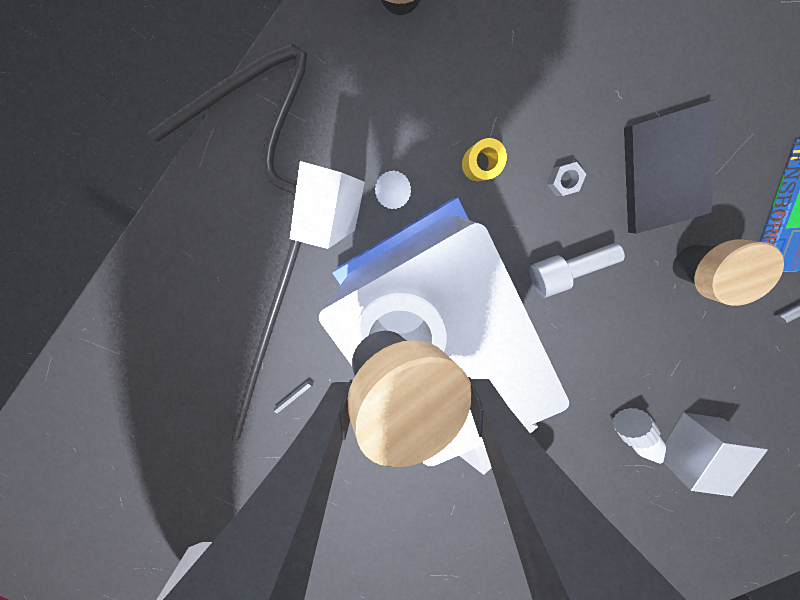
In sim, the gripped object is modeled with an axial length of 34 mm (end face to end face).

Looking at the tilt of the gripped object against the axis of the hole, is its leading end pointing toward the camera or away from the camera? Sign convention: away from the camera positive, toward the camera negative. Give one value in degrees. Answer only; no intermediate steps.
3
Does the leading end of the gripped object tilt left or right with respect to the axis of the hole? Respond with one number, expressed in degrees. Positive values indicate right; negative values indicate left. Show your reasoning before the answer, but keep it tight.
Leading end at (381, 358)
30 mm back along its center line: (413, 407)
If it were straight, that would be at (373, 413)
The difference has a component of 39.5 px right
At about 3.49 px/mm, that's 39.5 / 3.49 = 11.3 mm
Its tail end leans asin(11.3 / 30) = 22° that way, so its leading end points left
So: -22
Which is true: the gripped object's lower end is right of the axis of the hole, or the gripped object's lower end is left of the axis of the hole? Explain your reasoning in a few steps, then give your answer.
Leading end at (381, 358), hole at (400, 340)
Gap along the axis ≈ 10.1 mm
Pushed straight in, it lands at (383, 345)
Its miss has a component of 16.7 px left
Scale that way ≈ 2.43 px/mm
Offset = 16.7 / 2.43 = 6.9 mm
So: left
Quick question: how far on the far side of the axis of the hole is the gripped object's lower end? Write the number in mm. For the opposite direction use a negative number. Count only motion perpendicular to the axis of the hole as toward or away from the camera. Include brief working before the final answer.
Leading end at (381, 358), hole at (400, 340)
Gap along the axis ≈ 10.1 mm
Pushed straight in, it lands at (383, 345)
Its miss has a component of 6.9 px away from the camera
Scale that way ≈ 2.17 px/mm
Offset = 6.9 / 2.17 = 3.2 mm
So: 3.2
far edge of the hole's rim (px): (397, 367)
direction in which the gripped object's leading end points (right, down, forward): [-0.37, -0.30, 0.88]
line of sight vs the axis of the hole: 27°
